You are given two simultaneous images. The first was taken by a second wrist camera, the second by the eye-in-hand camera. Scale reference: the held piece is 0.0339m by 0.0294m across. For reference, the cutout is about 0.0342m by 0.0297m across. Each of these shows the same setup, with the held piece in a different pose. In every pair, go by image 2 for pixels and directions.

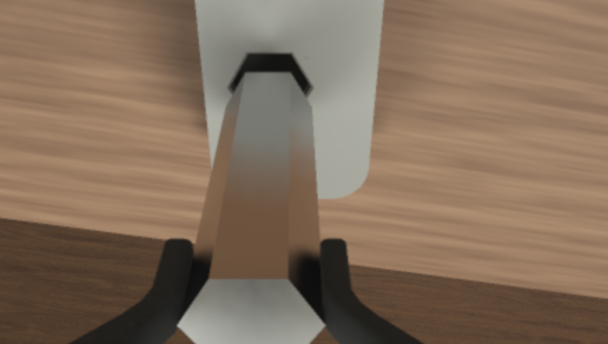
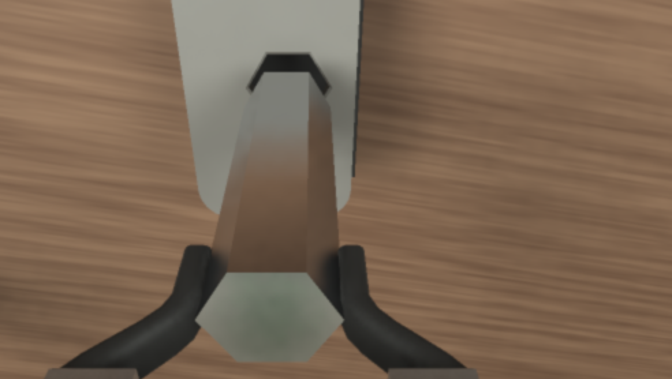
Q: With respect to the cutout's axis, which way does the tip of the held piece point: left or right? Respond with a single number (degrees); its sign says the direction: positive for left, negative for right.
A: 0
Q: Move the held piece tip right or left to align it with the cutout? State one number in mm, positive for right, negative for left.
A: 0.0
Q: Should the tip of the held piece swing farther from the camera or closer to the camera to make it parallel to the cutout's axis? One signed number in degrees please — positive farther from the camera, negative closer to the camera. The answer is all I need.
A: 0
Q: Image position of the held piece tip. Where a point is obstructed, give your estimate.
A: [287, 107]
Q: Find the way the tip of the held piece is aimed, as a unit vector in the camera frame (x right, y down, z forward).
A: [0.00, -0.56, 0.83]

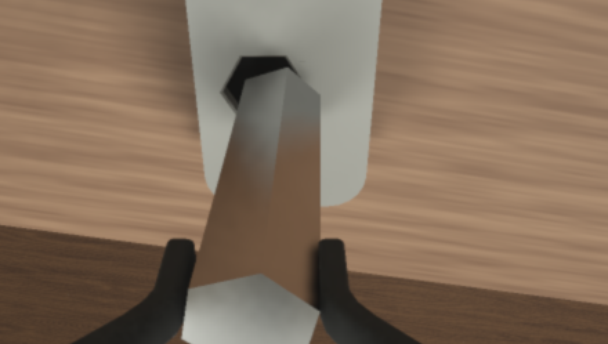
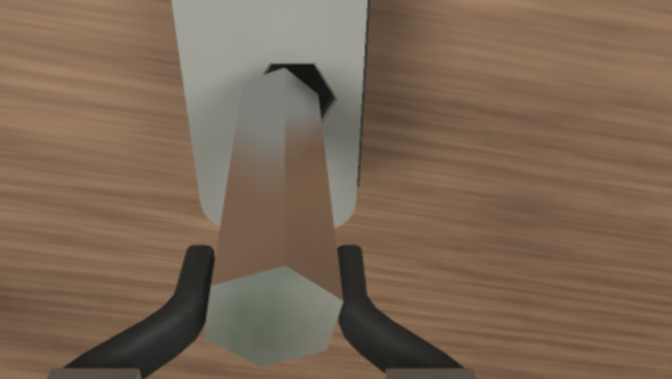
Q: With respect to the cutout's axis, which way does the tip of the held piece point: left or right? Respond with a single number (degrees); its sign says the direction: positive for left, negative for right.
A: +2
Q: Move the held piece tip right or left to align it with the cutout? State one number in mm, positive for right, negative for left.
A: +6.2
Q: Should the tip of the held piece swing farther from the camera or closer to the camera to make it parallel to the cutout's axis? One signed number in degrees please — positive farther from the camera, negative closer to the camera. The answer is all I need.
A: 0
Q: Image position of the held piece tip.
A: [277, 107]
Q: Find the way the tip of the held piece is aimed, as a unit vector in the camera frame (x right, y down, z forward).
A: [-0.04, -0.55, 0.83]

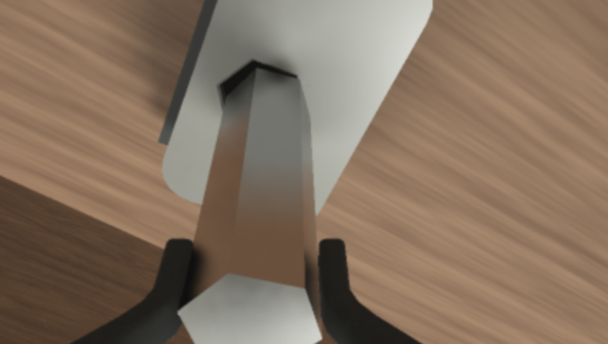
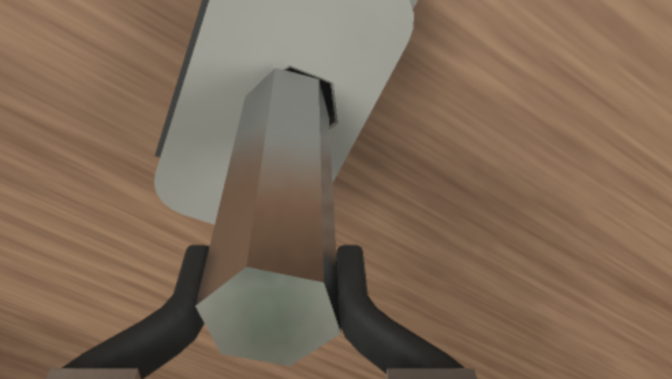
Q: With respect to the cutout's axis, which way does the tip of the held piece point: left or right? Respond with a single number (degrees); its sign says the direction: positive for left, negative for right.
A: 0
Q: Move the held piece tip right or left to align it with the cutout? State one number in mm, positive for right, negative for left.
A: +3.5
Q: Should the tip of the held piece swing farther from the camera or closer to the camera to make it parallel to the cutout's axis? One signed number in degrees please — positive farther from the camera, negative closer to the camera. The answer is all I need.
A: 0
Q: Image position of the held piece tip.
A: [287, 107]
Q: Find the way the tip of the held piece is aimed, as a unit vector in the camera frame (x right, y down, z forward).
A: [0.00, -0.56, 0.83]

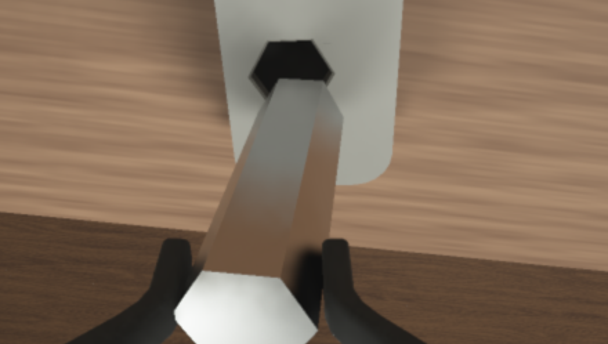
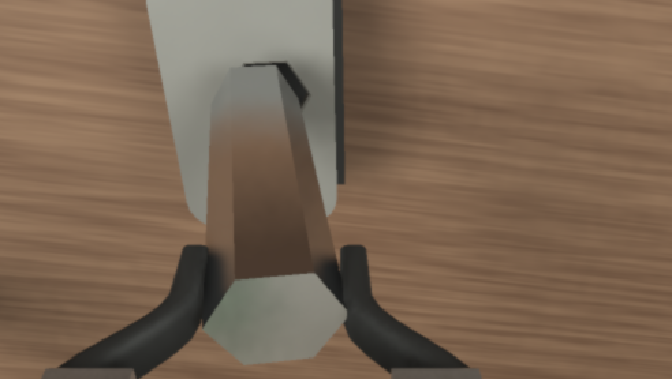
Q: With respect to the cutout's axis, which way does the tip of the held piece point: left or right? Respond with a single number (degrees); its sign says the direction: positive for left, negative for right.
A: +8
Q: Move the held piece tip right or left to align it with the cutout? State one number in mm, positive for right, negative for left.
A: +5.1
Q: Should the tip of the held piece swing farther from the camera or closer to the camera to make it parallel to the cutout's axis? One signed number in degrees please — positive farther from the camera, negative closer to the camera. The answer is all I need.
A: +2
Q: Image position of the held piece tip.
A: [255, 101]
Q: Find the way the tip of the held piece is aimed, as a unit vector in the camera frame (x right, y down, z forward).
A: [-0.13, -0.58, 0.80]

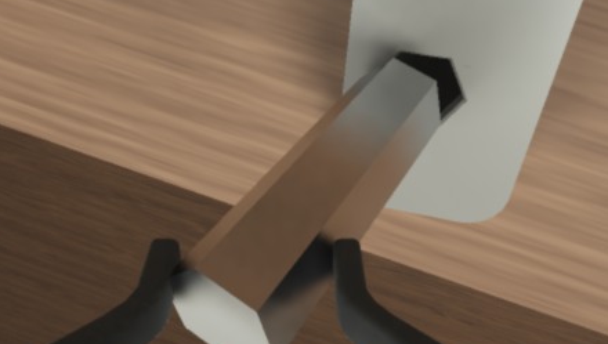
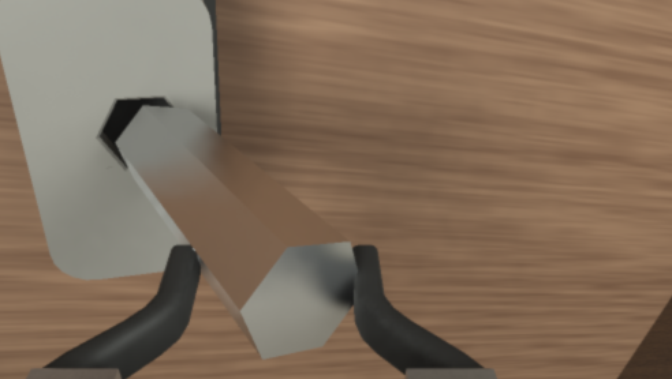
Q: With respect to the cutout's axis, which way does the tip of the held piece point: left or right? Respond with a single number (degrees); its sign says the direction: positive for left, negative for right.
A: +16
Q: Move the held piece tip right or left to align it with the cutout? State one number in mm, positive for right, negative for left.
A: -5.9
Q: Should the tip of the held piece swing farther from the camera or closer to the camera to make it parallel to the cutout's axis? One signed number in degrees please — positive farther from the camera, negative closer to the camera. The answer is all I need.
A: -6
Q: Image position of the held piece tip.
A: [161, 144]
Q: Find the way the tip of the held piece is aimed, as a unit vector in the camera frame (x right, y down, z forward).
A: [-0.52, -0.38, 0.76]

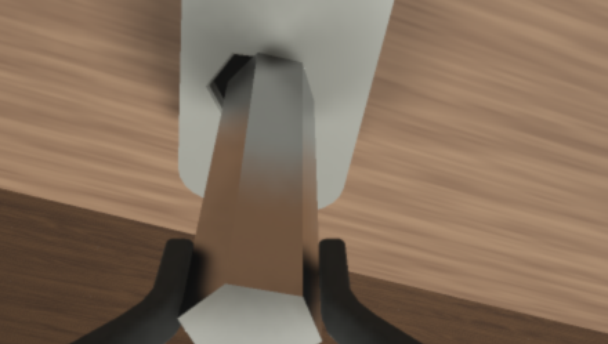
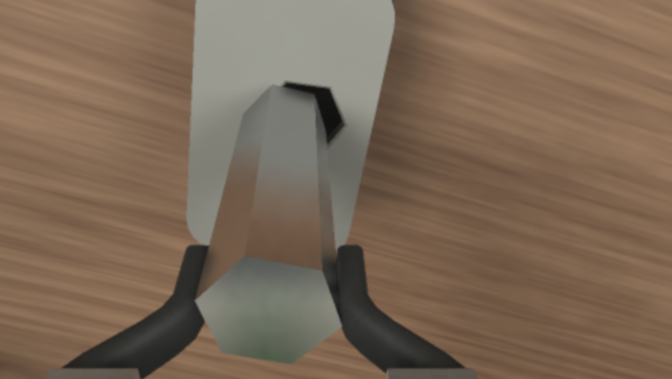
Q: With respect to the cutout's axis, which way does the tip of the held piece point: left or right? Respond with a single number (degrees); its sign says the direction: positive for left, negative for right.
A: 0
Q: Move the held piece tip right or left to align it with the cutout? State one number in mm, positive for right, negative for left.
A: +7.1
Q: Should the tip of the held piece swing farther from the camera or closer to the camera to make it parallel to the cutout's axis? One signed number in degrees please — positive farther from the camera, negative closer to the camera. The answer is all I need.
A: 0
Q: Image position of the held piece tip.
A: [284, 123]
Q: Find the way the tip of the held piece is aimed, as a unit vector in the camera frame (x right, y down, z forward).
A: [-0.01, -0.49, 0.87]
